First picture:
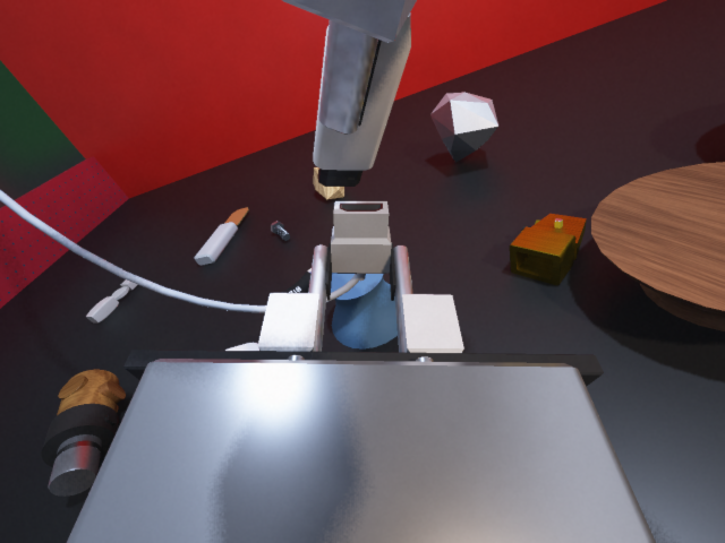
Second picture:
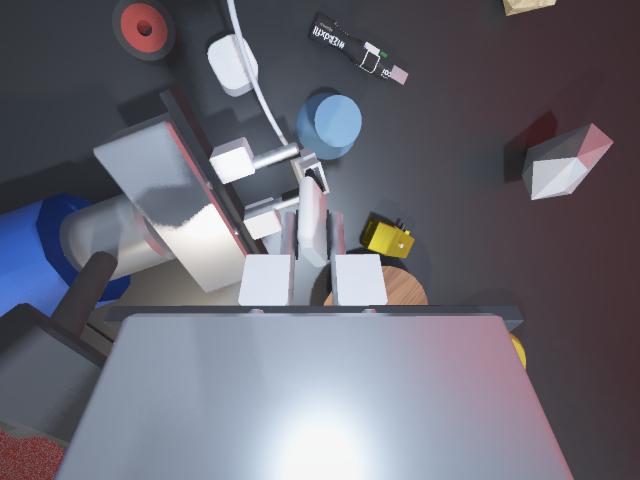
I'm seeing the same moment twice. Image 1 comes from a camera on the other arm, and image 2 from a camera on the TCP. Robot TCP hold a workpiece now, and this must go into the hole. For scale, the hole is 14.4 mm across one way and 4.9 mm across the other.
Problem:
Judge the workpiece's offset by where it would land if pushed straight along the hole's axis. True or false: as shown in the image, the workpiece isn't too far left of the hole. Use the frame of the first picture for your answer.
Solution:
False

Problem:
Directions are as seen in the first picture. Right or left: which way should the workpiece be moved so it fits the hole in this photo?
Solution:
right

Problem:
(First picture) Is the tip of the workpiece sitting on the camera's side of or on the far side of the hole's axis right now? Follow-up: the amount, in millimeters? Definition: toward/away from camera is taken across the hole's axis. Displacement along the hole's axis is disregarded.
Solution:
4 mm to the camera's side

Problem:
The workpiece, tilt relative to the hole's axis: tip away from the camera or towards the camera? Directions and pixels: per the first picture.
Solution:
away

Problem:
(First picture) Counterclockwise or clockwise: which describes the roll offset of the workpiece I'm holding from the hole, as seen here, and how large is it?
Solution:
Counterclockwise, 14°.

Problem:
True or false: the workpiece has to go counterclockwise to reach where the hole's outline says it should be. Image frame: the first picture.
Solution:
False.

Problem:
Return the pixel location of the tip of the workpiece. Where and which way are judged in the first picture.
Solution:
(339, 182)

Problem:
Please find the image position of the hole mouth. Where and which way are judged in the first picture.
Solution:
(361, 207)

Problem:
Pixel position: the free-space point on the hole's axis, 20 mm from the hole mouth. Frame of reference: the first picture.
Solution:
(361, 152)

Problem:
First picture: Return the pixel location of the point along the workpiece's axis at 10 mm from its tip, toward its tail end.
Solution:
(343, 159)

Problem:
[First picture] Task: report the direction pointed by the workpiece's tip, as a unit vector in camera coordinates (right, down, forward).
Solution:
[-0.19, 0.47, 0.86]

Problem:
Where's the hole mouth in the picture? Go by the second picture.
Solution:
(317, 181)

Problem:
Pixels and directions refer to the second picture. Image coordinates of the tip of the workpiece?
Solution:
(313, 178)

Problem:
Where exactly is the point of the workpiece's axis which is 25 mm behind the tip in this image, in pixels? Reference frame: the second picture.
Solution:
(313, 212)

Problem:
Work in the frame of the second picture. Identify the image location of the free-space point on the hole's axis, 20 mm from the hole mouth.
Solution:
(330, 194)

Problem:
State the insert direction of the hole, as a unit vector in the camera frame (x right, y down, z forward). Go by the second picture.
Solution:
[-0.32, -0.50, 0.80]

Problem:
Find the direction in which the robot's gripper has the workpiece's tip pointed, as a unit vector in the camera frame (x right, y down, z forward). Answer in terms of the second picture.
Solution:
[0.00, -0.77, 0.64]

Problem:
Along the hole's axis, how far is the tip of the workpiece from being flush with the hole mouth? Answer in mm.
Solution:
11 mm

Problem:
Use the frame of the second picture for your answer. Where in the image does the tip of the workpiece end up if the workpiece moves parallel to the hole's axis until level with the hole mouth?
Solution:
(306, 172)

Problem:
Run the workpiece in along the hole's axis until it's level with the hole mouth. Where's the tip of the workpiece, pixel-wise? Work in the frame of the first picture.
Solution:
(340, 212)

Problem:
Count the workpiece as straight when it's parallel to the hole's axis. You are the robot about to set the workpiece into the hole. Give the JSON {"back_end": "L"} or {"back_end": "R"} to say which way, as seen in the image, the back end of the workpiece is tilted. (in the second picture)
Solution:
{"back_end": "L"}
